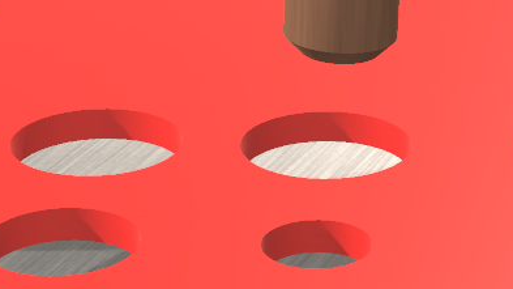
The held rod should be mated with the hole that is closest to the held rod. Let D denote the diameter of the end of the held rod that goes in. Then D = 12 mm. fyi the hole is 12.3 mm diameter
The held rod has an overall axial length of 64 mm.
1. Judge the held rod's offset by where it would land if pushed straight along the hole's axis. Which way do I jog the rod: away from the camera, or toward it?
toward
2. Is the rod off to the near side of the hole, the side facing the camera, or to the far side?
far
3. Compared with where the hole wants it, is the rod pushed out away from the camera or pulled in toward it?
Pushed out
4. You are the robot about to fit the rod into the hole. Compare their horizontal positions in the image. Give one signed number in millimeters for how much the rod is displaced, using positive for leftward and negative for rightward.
-2.7 mm
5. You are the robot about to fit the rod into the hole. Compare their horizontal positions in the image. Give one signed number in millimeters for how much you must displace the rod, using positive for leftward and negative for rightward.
+2.7 mm
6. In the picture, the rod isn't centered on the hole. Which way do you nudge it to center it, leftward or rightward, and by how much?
Leftward, 2.7 mm
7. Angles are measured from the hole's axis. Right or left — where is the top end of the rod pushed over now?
It is pushed over to the right.
